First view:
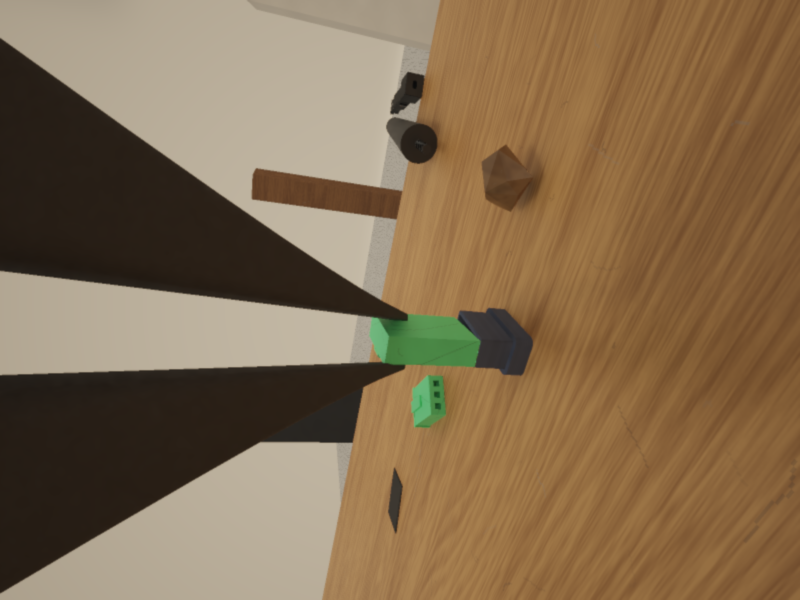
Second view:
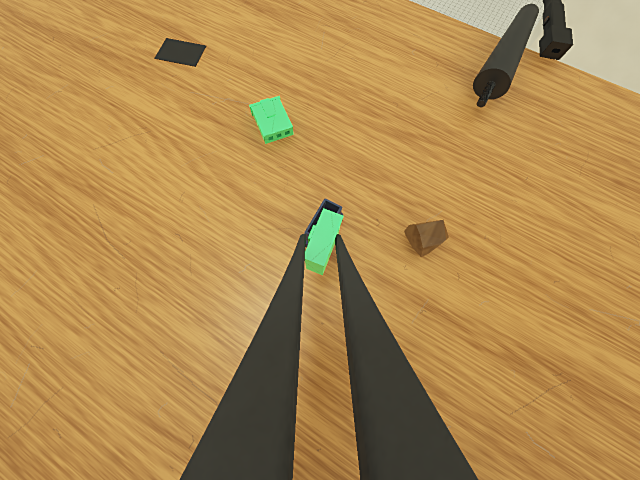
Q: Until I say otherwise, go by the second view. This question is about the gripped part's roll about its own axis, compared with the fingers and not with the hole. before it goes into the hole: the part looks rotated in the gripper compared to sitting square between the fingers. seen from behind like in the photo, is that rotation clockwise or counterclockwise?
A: clockwise
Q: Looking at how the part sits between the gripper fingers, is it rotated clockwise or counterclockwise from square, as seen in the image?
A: Clockwise
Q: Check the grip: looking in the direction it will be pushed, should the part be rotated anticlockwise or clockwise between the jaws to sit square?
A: It should be rotated anticlockwise between the jaws.
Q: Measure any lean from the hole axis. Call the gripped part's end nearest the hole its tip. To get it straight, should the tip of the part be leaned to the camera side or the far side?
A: Lean it 2.3° to the camera side.
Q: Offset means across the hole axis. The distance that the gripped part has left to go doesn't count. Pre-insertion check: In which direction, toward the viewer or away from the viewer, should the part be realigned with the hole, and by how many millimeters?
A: Away from the viewer, 22 mm
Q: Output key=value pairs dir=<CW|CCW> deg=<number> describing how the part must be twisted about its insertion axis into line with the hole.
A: dir=CW deg=6.8
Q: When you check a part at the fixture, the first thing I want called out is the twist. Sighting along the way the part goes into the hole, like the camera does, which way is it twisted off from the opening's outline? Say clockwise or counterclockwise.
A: counterclockwise
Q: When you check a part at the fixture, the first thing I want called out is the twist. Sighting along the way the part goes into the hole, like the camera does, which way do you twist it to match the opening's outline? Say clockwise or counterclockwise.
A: clockwise
